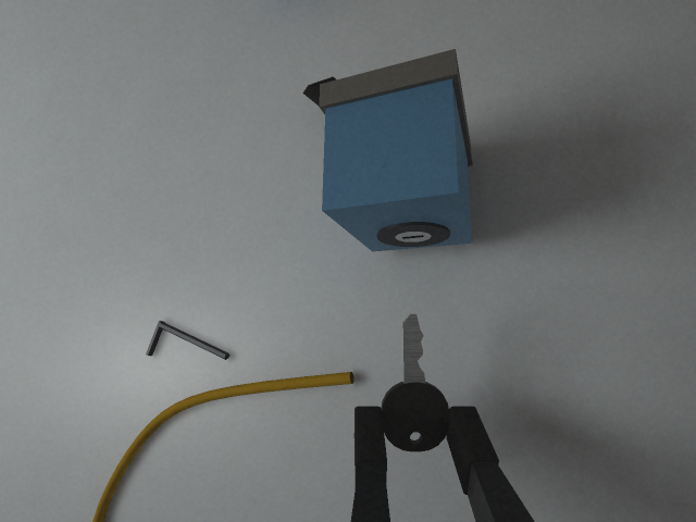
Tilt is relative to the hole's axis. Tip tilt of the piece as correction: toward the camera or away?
As correction, the tip should be tilted 12° away from the camera.
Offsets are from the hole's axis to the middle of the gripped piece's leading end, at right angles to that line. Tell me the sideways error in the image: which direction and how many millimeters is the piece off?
Left, 0.7 mm
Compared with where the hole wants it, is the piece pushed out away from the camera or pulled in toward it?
Pulled in
